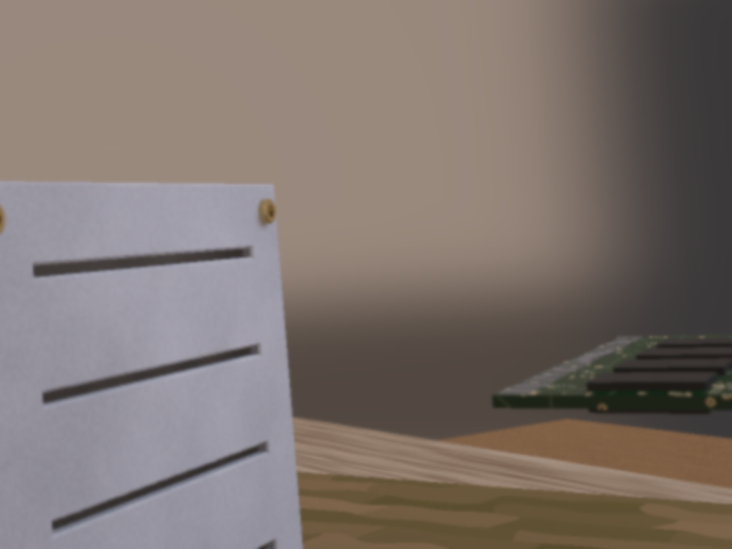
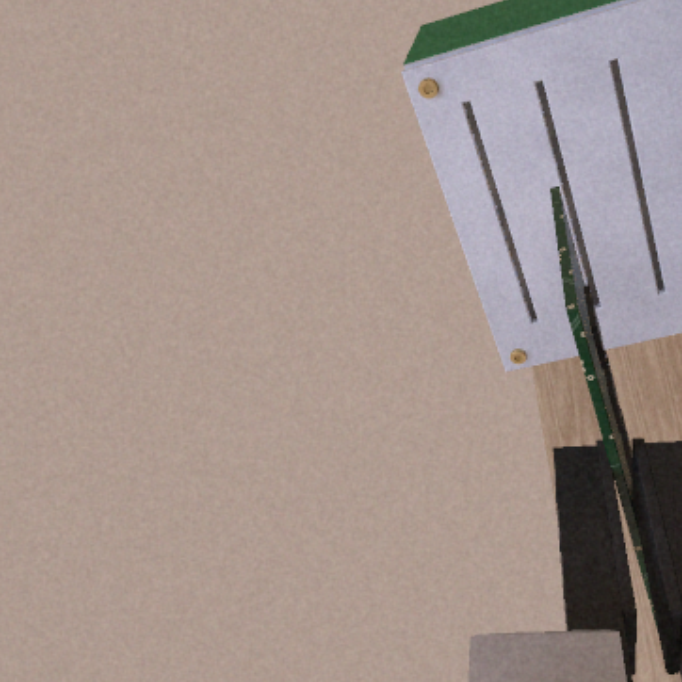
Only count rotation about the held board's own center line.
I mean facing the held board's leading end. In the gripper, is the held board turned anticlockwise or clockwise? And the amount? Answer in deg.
11 degrees clockwise
